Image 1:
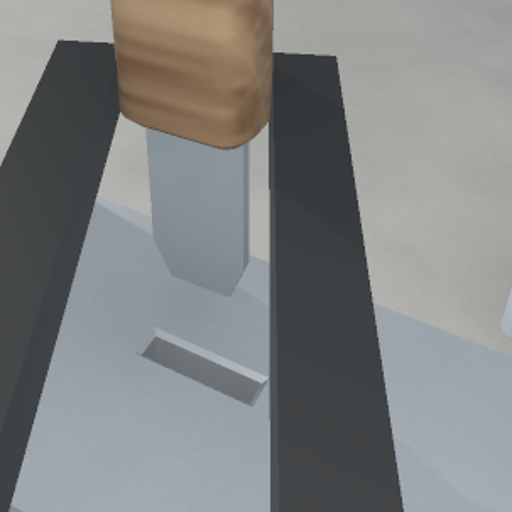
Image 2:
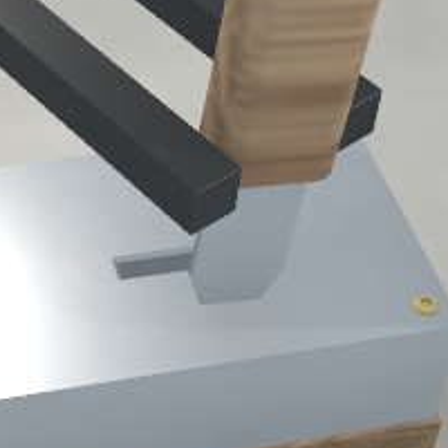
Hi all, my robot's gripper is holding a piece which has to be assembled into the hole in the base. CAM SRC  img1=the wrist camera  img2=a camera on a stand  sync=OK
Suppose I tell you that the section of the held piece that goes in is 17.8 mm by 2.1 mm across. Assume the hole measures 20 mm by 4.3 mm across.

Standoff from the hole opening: 2.1 mm
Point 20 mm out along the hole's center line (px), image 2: (178, 186)
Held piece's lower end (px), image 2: (228, 299)
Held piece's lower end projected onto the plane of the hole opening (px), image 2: (227, 307)
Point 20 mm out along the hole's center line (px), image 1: (204, 275)
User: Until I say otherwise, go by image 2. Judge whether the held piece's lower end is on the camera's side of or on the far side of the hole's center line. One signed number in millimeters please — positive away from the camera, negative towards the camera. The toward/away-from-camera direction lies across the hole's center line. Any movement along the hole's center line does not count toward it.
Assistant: -9.6
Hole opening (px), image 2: (169, 260)
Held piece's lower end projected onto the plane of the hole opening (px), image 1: (201, 292)
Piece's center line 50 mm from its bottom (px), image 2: (278, 98)
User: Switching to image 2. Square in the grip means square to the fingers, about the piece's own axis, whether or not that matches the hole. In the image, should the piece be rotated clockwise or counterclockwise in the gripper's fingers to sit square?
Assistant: counterclockwise
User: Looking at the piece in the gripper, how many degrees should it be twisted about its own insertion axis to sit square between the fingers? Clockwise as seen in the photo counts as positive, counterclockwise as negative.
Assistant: -25.6°
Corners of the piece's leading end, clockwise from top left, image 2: (198, 300), (257, 294), (259, 298), (199, 305)
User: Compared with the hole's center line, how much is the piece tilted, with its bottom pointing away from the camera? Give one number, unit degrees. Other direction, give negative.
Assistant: -1.2
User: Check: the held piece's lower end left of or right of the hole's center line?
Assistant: Right
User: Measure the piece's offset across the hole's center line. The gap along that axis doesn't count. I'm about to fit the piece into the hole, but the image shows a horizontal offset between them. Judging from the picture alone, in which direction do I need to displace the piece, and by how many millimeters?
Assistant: Left, 12.2 mm.
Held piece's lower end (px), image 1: (201, 284)
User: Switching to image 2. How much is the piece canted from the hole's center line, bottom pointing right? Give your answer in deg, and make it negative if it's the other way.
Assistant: -3.2
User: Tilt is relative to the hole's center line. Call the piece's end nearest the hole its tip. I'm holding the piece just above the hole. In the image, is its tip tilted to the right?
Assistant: No
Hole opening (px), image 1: (201, 365)
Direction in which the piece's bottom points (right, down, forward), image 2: [-0.11, 0.76, 0.64]
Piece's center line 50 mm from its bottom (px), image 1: (193, 33)
